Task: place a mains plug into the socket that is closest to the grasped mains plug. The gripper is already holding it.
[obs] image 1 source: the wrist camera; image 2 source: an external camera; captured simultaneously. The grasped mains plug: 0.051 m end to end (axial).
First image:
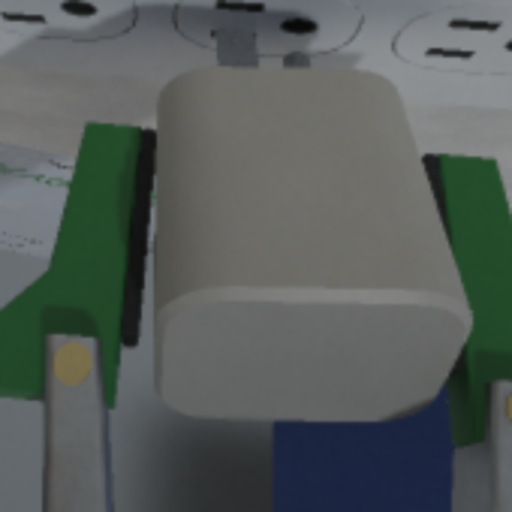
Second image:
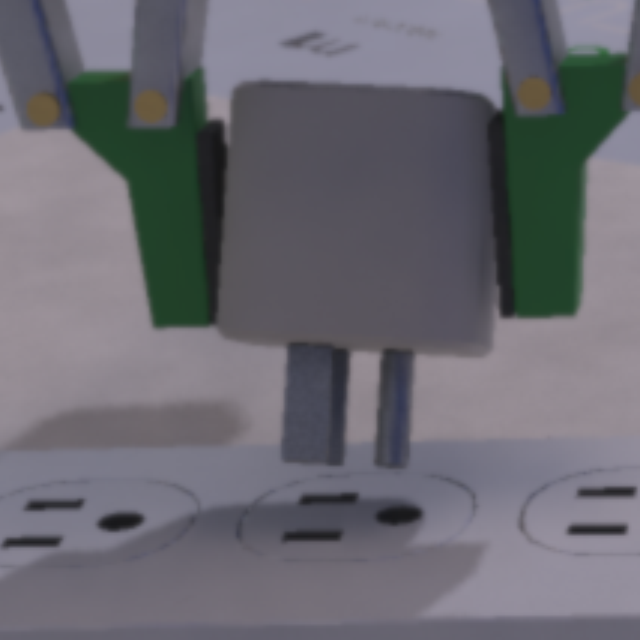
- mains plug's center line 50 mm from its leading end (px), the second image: [371, 104]
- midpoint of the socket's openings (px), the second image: [357, 516]
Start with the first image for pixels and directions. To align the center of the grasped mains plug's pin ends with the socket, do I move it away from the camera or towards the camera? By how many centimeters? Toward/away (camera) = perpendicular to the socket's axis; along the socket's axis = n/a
away, 0.12 cm
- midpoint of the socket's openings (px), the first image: [265, 23]
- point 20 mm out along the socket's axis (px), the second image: [343, 381]
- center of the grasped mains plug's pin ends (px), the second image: [349, 465]
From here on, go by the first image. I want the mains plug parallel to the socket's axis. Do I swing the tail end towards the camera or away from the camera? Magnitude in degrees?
away, 23.4 deg
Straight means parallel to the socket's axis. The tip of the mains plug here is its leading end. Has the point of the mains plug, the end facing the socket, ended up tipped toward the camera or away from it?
Away from it
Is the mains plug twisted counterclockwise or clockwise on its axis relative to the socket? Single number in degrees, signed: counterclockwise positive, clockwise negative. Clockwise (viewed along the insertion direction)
0.0
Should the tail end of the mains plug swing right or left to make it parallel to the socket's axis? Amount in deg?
left, 6.8 deg
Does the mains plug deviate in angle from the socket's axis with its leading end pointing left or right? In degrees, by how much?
left, 6.8 deg
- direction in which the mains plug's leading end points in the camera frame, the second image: [-0.05, 1.00, -0.06]
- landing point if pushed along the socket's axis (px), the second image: [353, 513]
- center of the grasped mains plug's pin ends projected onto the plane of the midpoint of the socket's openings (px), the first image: [262, 20]
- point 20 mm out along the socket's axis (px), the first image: [263, 135]
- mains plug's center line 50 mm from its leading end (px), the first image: [304, 357]
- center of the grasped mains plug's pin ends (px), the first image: [261, 58]
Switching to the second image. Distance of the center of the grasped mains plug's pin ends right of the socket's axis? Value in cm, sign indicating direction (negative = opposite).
-0.04
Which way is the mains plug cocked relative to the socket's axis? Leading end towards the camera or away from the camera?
towards
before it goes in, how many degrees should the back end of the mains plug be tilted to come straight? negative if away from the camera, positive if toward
+22.7°
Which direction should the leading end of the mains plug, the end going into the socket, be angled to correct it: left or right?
right
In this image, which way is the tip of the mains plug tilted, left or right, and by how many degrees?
Left, 9.0 degrees
